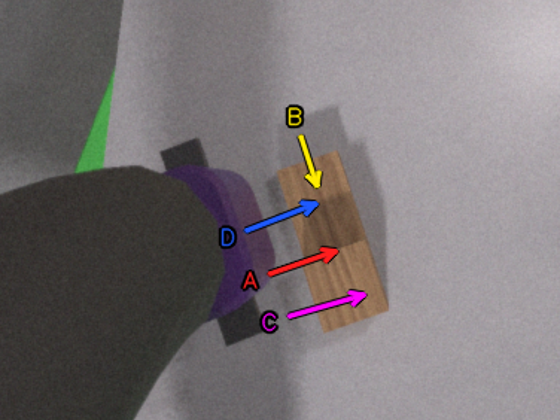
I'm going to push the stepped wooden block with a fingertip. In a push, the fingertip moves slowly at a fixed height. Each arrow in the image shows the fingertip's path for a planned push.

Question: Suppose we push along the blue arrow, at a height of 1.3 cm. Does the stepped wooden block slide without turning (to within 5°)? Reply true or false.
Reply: false
